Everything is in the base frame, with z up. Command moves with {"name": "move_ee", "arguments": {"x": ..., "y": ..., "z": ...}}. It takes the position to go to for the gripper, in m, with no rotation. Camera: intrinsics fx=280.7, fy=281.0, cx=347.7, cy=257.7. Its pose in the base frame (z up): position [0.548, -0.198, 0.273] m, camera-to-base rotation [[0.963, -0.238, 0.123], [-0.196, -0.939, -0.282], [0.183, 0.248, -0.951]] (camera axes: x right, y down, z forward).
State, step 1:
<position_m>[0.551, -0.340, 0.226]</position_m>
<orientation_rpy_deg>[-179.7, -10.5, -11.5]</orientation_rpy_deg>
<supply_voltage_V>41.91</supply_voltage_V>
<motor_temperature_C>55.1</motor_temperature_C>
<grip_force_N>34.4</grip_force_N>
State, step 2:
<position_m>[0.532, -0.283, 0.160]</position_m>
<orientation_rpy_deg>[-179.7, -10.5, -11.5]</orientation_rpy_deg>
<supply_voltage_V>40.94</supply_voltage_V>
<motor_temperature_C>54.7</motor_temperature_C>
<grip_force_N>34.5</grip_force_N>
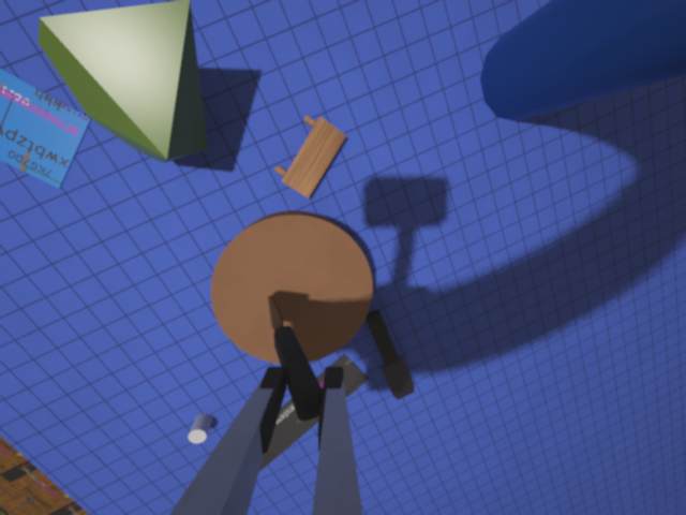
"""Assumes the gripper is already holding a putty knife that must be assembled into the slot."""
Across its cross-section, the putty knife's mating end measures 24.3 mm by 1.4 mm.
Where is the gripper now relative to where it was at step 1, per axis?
[-0.019, 0.057, -0.066]
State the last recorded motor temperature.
54.7 C
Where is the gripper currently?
[0.532, -0.283, 0.160]
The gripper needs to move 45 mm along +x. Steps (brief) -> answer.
Now at [0.532, -0.283, 0.160]
Move by [0.045, 0.000, 0.000]
x: 0.532 + 0.045 = 0.577
y: -0.283 + 0.000 = -0.283
z: 0.160 + 0.000 = 0.160
Final answer: {"name": "move_ee", "arguments": {"x": 0.577, "y": -0.283, "z": 0.160}}
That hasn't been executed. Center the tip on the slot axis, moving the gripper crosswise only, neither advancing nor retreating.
{"name": "move_ee", "arguments": {"x": 0.531, "y": -0.290, "z": 0.160}}
